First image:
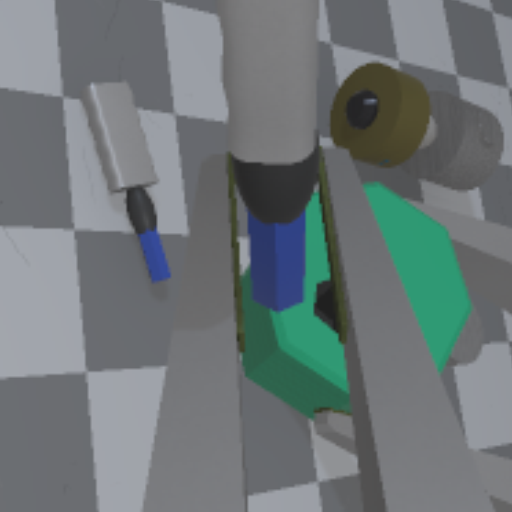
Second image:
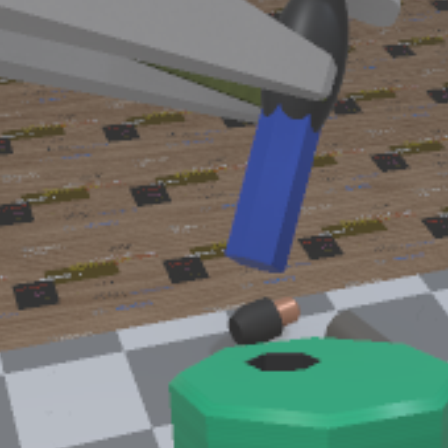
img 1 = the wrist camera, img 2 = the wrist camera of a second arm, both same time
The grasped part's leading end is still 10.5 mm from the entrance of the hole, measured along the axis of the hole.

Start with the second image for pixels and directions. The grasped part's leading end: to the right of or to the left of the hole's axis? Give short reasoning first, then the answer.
Tip at (254, 264), hole at (283, 361)
Gap along the axis ≈ 10.5 mm
Pushed straight in, it lands at (257, 338)
Its miss has a component of 24.2 px to the left
Scale that way ≈ 7.25 px/mm
Offset = 24.2 / 7.25 = 3.3 mm
Answer: left

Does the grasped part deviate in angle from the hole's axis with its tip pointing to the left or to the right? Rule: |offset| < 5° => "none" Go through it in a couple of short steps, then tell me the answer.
Tip at (254, 264)
30 mm back along its center line: (308, 54)
If it were straight, that would be at (244, 26)
The difference has a component of 64.2 px to the right
At about 7.49 px/mm, that's 64.2 / 7.49 = 8.6 mm
Its tail end leans asin(8.6 / 30) = 17° that way, so its tip points to the left
Answer: left

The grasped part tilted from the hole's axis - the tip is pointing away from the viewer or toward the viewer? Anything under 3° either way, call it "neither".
toward

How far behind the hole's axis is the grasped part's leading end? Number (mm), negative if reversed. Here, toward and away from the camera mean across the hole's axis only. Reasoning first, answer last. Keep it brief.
The second image: tip at (254, 264), hole at (283, 361)
The first image: tip at (278, 289), hole at (341, 303)
Let g be the gap along the axis, d the offset away from the second image's camera, and s the offset to the right in the second image
s ≈ -3.3 mm
In the second image it looks 13.5 mm out along the axis: 0.97 g + 0.26 d = 13.5
In the first image it looks -7.4 mm across the axis (down is positive): -0.73 d - 0.68 s = -7.4
Solving: g = 10.4 mm, d = 13.2 mm
Answer: 13.2

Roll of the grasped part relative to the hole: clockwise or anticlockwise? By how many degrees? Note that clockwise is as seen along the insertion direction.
anticlockwise, 3°
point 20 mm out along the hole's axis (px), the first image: (386, 266)
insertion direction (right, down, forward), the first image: [-0.28, 0.36, 0.89]
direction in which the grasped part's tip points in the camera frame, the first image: [0.00, 0.65, 0.76]
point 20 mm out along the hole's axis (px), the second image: (277, 203)
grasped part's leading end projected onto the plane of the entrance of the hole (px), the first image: (261, 308)

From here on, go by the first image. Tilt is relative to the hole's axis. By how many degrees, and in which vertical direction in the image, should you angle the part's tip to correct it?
19° up

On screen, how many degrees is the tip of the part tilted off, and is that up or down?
19°, down
